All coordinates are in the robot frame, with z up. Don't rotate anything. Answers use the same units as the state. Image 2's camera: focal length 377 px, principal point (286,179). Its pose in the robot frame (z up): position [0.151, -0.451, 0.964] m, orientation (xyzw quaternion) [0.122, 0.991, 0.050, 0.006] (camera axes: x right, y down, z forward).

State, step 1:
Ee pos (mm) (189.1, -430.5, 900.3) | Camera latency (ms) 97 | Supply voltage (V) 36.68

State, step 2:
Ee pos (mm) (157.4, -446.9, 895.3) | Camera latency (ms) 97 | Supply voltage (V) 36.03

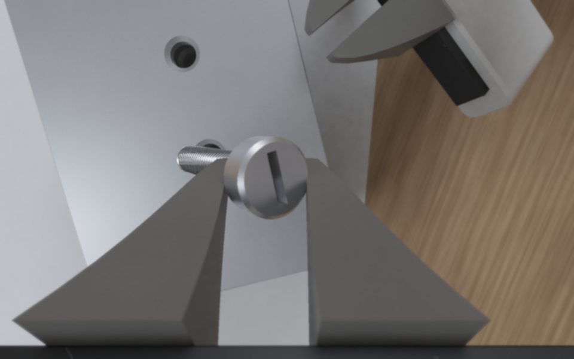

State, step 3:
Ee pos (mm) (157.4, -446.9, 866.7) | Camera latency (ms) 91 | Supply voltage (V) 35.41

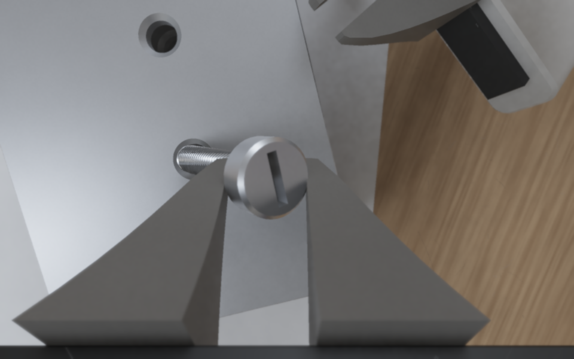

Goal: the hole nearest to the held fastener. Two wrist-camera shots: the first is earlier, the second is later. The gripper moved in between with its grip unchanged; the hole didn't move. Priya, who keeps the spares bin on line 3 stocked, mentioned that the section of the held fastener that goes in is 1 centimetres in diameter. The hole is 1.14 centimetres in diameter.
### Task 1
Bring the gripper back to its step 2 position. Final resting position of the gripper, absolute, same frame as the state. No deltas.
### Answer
(157.4, -446.9, 895.3)

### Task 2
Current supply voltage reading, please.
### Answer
35.41 V

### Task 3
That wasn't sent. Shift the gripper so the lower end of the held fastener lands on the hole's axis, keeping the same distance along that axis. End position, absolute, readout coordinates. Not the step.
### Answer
(156.9, -446.3, 866.7)
